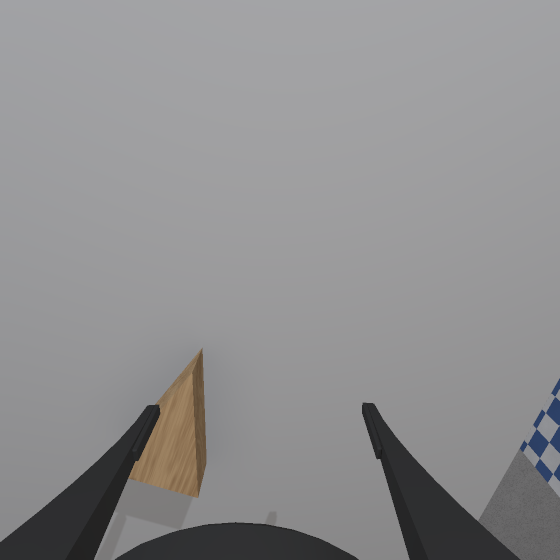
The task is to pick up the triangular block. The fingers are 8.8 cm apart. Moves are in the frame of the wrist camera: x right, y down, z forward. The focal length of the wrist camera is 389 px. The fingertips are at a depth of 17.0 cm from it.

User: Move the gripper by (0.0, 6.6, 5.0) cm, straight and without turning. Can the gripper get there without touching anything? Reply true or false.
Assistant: true
